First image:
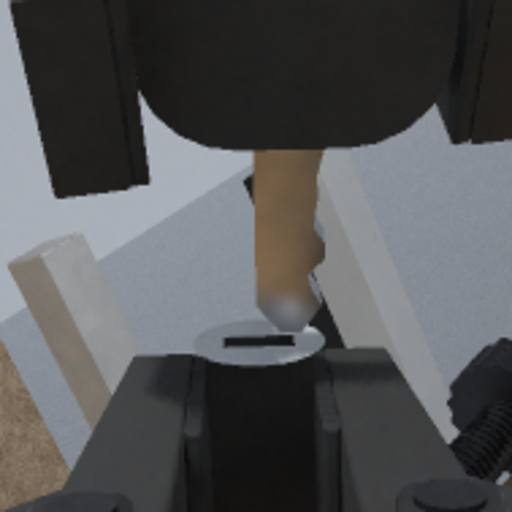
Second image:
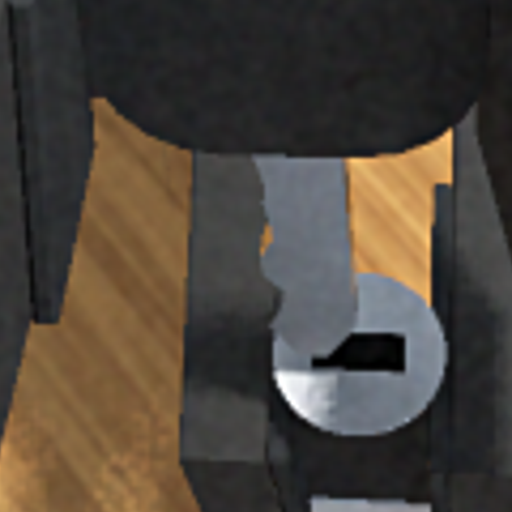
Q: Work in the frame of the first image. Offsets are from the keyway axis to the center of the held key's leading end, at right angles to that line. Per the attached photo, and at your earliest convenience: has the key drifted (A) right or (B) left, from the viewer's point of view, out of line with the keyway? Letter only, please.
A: A
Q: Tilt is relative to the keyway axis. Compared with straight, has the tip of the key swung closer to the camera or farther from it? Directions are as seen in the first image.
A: farther
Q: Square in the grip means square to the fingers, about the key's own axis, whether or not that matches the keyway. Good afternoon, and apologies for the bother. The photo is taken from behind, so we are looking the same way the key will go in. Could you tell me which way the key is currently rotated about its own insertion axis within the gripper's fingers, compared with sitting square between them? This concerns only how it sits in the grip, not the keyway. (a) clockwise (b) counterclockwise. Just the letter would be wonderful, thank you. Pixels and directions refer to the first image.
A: a
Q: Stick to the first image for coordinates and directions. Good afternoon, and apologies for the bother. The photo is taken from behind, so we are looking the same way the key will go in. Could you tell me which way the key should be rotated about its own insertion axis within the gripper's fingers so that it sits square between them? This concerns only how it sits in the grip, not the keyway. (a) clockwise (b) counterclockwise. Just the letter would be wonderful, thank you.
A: b
